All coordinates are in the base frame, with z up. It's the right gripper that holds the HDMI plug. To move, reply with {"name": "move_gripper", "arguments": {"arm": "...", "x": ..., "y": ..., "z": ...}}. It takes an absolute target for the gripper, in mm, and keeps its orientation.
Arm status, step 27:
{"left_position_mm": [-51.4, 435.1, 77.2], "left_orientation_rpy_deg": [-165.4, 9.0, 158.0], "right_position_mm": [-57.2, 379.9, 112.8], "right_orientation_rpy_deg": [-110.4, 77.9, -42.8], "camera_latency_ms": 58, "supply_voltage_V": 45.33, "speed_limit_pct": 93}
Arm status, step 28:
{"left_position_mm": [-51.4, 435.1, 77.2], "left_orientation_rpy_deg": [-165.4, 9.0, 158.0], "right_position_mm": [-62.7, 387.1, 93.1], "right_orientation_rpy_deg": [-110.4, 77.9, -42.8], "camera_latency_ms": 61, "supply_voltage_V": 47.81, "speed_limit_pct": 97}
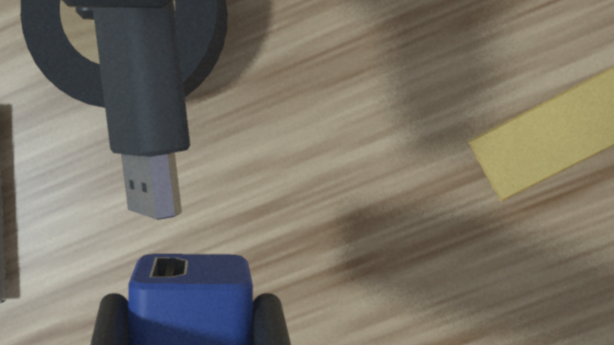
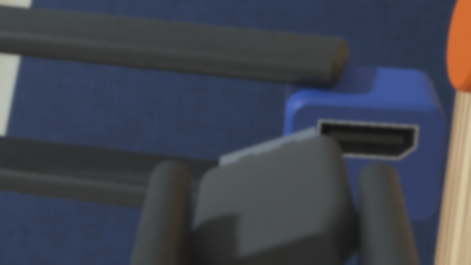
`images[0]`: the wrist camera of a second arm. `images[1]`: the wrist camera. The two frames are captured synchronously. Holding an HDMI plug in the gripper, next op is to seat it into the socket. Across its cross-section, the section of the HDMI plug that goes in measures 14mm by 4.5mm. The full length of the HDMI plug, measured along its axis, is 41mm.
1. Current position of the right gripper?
[-62.7, 387.1, 93.1]

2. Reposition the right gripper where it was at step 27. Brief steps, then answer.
Now at [-62.7, 387.1, 93.1]
Move by [5.5, -7.2, 19.7]
x: -62.7 + 5.5 = -57.2
y: 387.1 - 7.2 = 379.9
z: 93.1 + 19.7 = 112.8
Answer: {"name": "move_gripper", "arguments": {"arm": "right", "x": -57.2, "y": 379.9, "z": 112.8}}
